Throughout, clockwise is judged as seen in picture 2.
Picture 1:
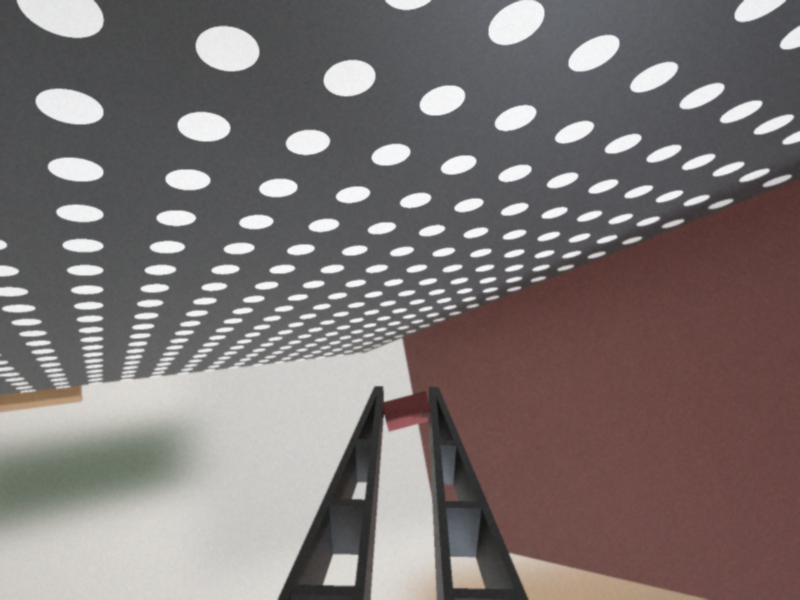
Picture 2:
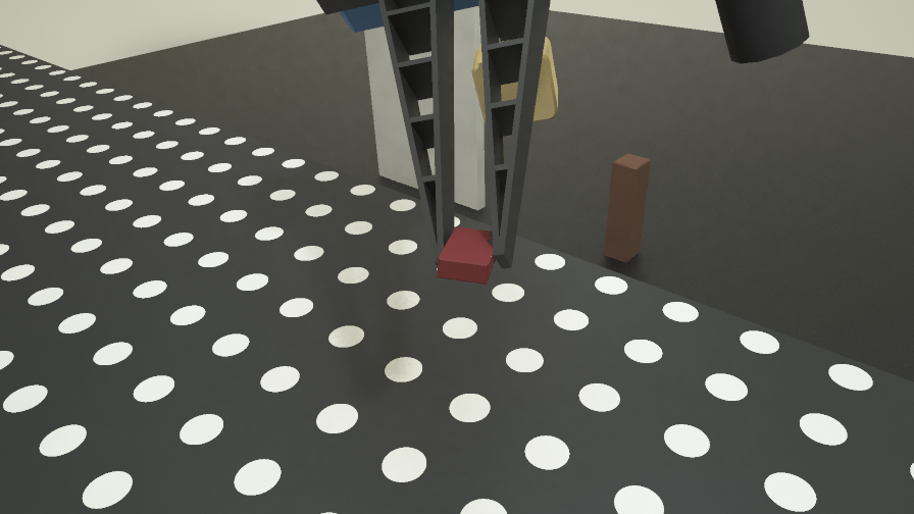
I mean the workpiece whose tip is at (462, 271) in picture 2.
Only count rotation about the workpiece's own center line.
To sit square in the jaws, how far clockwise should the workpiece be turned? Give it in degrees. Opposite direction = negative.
-16
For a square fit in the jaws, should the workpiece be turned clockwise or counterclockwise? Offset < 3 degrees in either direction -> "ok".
counterclockwise
